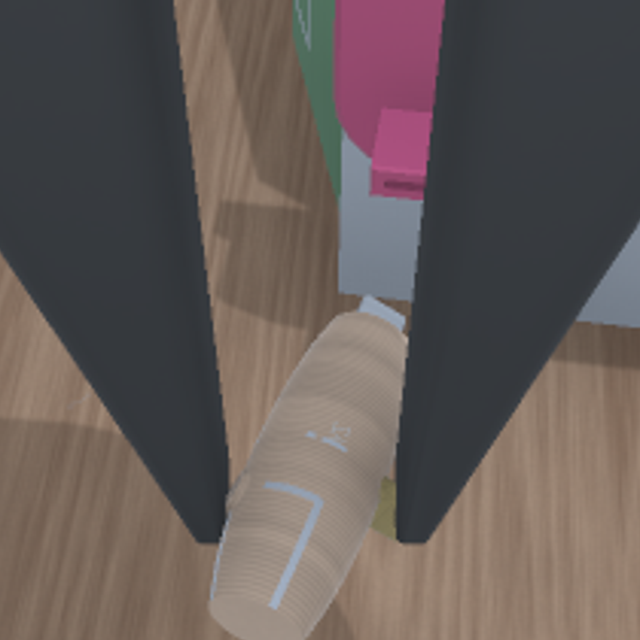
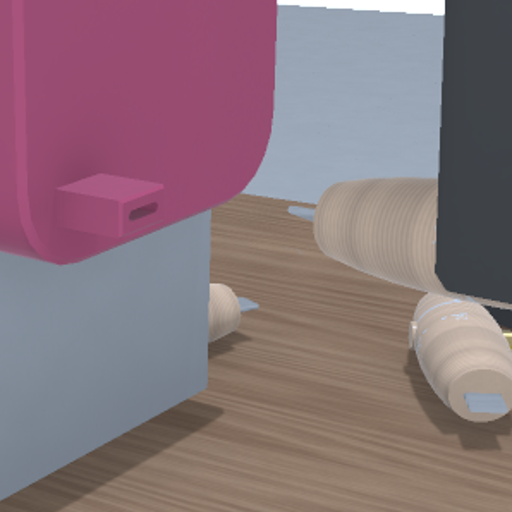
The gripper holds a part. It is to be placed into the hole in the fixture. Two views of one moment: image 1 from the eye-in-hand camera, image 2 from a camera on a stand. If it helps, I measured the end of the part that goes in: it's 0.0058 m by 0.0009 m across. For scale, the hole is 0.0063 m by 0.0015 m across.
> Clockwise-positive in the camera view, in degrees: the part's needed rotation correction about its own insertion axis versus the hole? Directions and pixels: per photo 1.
-24°
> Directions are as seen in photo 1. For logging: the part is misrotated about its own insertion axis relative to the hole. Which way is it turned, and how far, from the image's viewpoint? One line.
clockwise 24 degrees
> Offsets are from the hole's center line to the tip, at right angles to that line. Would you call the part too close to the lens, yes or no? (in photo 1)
Yes
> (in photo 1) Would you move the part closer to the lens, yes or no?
No
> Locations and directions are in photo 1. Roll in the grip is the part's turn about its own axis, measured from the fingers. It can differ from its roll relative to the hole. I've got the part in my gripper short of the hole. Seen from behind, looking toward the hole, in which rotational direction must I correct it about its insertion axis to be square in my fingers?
Counter-clockwise
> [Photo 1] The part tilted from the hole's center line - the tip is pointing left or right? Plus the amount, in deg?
right, 9°
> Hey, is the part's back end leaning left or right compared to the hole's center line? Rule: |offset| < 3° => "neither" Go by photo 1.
left
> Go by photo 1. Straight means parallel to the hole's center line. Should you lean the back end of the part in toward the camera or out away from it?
away
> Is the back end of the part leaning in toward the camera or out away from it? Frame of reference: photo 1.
toward
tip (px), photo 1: (385, 308)
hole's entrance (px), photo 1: (408, 186)
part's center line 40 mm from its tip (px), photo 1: (273, 580)
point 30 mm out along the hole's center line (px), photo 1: (376, 372)
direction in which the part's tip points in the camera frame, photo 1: [0.32, -0.82, 0.48]
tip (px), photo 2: (302, 213)
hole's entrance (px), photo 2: (143, 211)
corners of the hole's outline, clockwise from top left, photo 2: (129, 211), (157, 200), (157, 211), (129, 222)
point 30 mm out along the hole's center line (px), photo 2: (352, 250)
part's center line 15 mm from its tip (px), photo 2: (408, 230)
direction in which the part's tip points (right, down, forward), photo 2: [-0.62, -0.20, 0.76]
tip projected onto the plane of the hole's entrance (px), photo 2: (143, 186)
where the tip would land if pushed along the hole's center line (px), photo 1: (409, 166)
